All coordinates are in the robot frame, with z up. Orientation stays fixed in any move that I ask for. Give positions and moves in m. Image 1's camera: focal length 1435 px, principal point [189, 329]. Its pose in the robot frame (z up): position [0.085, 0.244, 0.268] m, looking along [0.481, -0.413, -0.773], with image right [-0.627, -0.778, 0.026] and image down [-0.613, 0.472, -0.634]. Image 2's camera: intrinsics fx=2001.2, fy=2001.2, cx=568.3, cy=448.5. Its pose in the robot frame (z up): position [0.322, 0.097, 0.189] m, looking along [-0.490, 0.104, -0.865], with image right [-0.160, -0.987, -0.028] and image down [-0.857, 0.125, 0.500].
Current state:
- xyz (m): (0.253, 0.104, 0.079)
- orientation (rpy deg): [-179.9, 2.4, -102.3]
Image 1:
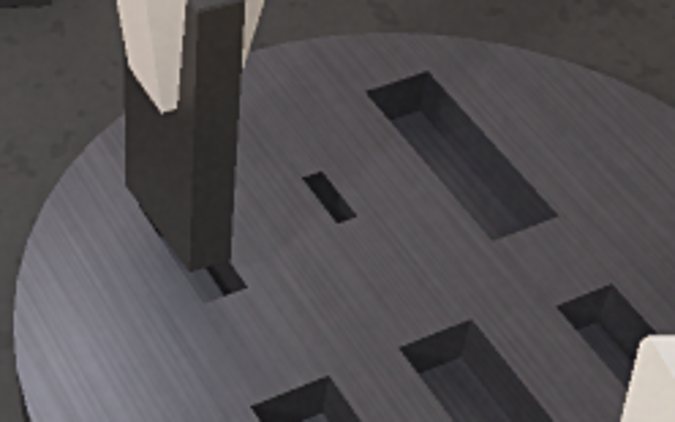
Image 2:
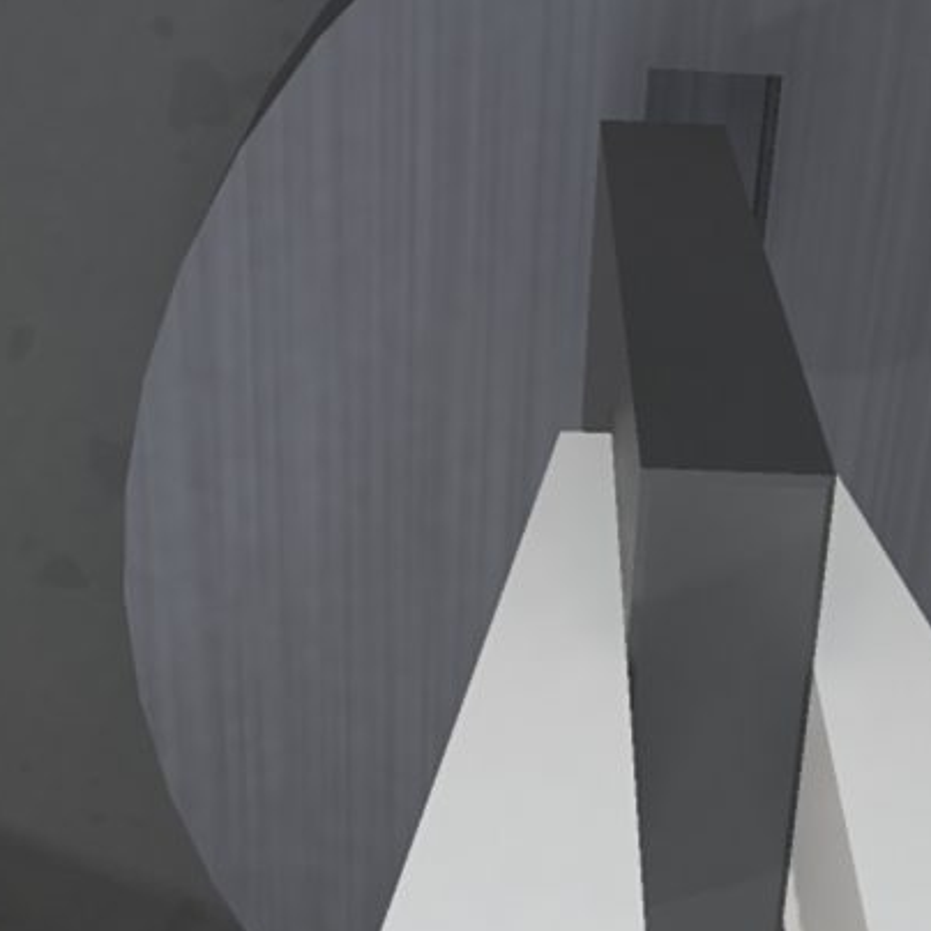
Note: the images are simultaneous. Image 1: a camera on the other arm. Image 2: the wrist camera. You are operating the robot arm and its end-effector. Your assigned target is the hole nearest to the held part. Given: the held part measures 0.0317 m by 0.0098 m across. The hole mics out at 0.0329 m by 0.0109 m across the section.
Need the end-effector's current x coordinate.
0.253
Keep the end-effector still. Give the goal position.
(0.253, 0.104, 0.079)
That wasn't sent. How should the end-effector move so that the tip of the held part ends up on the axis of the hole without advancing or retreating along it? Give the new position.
(0.253, 0.100, 0.079)
